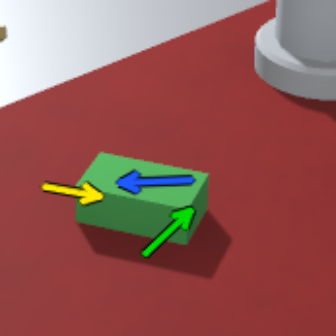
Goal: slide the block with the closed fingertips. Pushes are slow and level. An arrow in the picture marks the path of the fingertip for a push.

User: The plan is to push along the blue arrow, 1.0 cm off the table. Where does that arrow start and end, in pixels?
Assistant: From (191, 180) to (121, 182)

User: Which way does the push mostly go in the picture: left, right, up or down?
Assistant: left

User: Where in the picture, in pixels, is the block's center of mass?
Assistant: (142, 197)

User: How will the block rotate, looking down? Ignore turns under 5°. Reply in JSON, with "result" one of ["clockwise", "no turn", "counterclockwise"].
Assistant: {"result": "counterclockwise"}
